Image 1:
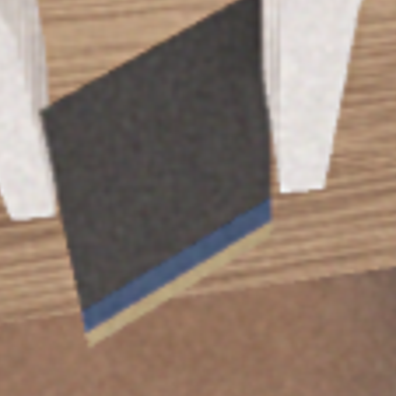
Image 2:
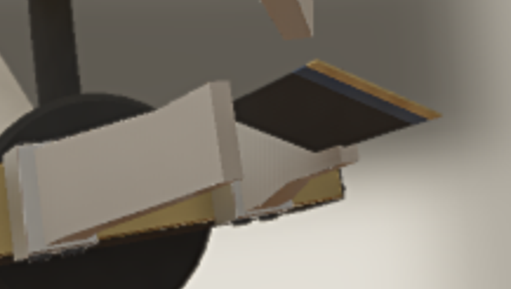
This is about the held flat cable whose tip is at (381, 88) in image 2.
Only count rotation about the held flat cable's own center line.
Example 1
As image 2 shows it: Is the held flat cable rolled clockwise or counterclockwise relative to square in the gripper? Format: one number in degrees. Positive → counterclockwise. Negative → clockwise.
-27.9
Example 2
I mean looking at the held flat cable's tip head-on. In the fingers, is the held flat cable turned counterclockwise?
no
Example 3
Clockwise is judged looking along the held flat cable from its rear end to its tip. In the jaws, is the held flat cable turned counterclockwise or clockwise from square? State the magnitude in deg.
counterclockwise, 27.9 degrees
